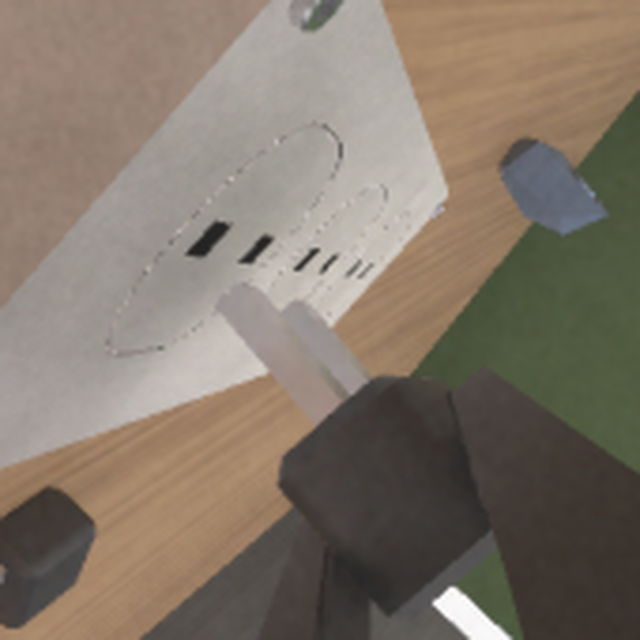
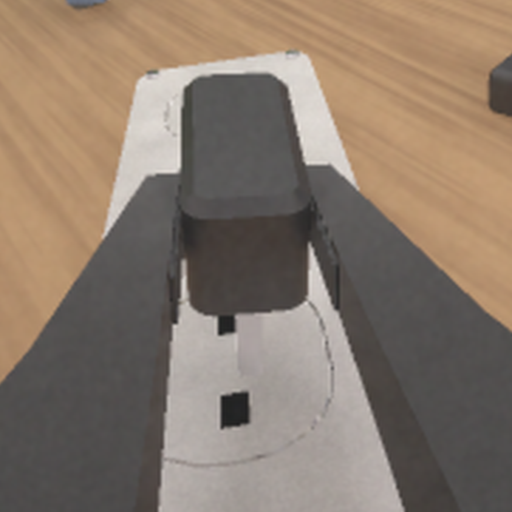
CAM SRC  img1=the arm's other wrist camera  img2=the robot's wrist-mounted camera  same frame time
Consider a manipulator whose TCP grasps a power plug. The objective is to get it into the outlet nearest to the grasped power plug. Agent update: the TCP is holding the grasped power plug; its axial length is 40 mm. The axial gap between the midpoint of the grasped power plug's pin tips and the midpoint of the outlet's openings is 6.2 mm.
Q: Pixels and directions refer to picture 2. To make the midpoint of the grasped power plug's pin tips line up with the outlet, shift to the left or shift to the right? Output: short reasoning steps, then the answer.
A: Leading end at (245, 313), outlet at (232, 361)
Gap along the axis ≈ 6.2 mm
Pushed straight in, it lands at (250, 339)
Its miss has a component of 21.2 px to the right
Scale that way ≈ 5.49 px/mm
Offset = 21.2 / 5.49 = 3.9 mm
Final answer: left

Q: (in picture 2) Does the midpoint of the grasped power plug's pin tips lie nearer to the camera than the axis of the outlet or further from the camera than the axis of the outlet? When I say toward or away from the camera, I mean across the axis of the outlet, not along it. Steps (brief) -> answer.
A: Picture 2: leading end at (245, 313), outlet at (232, 361)
Picture 1: leading end at (265, 301), outlet at (235, 245)
Let g be the gap along the axis, d the offset away from picture 2's camera, and s the offset to the right in picture 2
s ≈ 3.9 mm
In picture 2 it looks 7.7 mm out along the axis: 0.73 g + 0.68 d - 0.01 s = 7.7
In picture 1 it looks 7.2 mm out along the axis: 0.98 g + 0.21 d + 0.05 s = 7.2
Solving: g = 6.1 mm, d = 4.8 mm
Final answer: further

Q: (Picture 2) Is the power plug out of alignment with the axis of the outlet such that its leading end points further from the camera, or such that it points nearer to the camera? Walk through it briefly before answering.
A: If it were straight, the power plug would be seen about 50° from end-on
It's seen about 43° from end-on
Its rear end leans 50 - 43 = 7° nearer to the camera, so its leading end points further from the camera
Final answer: further

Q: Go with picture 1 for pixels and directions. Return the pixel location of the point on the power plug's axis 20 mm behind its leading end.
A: (368, 423)

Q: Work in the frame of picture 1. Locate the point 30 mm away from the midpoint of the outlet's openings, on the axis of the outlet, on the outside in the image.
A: (423, 414)

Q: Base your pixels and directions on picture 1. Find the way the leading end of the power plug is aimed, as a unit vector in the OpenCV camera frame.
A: [-0.65, -0.76, 0.06]

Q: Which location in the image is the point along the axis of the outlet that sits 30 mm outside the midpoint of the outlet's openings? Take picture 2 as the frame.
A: (205, 222)

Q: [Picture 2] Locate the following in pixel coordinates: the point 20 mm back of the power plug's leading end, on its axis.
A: (242, 229)

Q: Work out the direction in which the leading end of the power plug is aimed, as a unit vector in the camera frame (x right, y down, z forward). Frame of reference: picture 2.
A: [-0.02, 0.85, 0.53]

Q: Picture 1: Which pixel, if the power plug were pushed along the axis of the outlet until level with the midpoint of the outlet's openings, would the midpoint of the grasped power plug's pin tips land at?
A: (227, 267)
